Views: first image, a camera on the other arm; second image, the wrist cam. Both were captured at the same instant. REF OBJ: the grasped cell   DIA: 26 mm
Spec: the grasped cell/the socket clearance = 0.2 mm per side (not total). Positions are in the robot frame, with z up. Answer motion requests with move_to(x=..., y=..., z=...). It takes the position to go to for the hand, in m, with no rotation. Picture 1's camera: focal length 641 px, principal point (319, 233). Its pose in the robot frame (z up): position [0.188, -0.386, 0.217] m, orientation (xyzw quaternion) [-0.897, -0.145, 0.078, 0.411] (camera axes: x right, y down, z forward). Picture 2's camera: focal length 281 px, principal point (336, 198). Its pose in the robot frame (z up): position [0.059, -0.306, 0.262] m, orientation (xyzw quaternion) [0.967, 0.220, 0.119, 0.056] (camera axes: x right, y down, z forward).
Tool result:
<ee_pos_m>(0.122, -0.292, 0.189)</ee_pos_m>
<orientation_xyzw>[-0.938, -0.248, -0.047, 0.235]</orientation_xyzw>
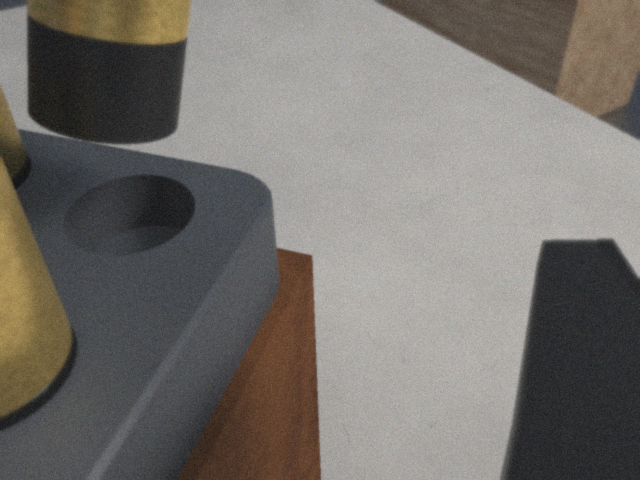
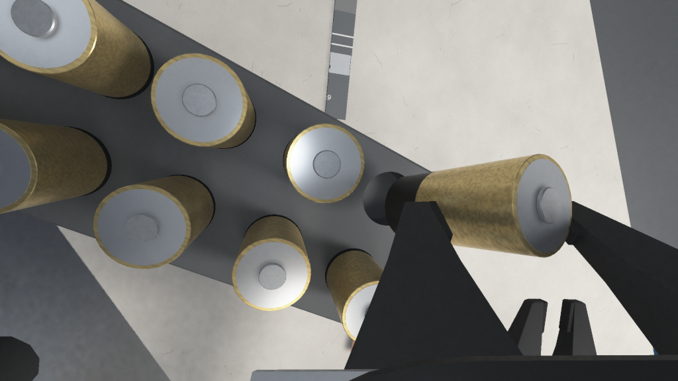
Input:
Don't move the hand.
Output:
move_to(x=0.122, y=-0.292, z=0.189)
